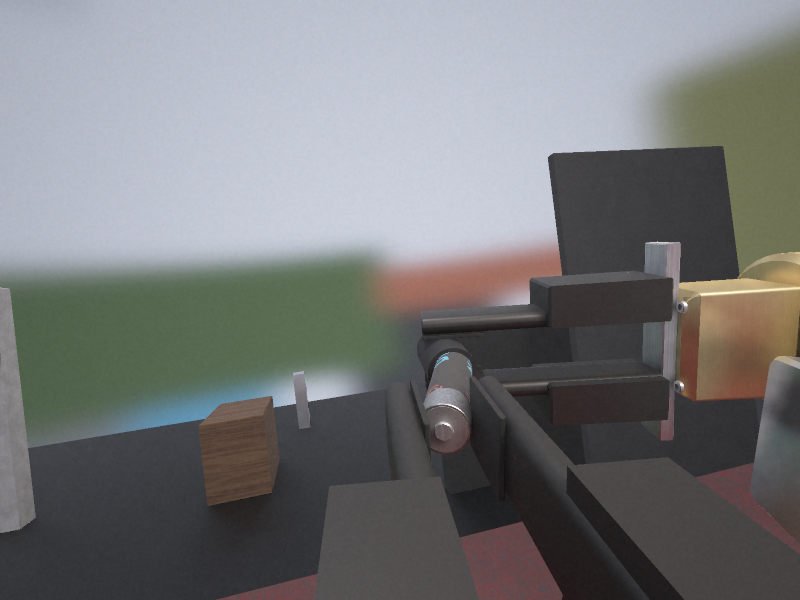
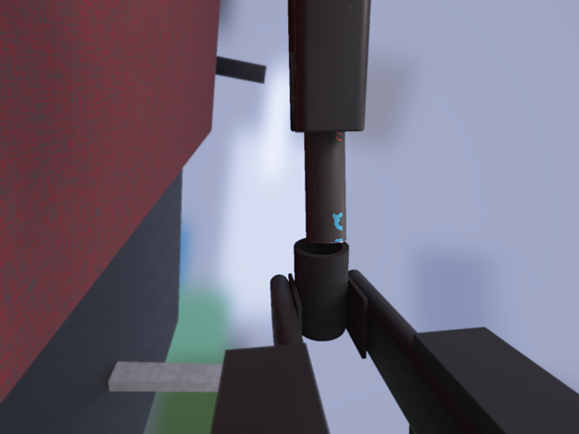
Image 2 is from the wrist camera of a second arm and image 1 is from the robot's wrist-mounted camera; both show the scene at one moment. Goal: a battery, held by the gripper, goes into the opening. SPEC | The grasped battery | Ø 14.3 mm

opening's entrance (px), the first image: [452, 372]
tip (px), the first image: [453, 369]
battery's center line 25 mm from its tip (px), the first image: [449, 394]
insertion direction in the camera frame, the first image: [-0.09, -0.16, 0.98]
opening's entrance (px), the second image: [321, 245]
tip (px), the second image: [325, 240]
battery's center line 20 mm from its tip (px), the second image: [325, 184]
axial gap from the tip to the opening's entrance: 0.19 cm
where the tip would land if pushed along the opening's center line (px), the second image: [325, 245]
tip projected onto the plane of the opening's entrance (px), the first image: [452, 368]
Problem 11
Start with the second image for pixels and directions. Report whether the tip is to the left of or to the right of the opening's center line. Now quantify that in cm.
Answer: right, 0.17 cm
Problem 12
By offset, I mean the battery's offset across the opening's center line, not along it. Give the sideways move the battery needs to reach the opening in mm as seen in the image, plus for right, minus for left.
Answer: -1.7 mm
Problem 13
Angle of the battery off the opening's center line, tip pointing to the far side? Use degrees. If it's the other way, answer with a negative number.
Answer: -15
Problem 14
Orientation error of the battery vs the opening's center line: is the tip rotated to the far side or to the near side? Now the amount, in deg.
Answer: near side, 15°
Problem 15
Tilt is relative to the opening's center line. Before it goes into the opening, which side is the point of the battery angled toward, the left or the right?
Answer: It's angled toward the right.
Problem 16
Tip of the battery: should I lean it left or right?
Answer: Left.
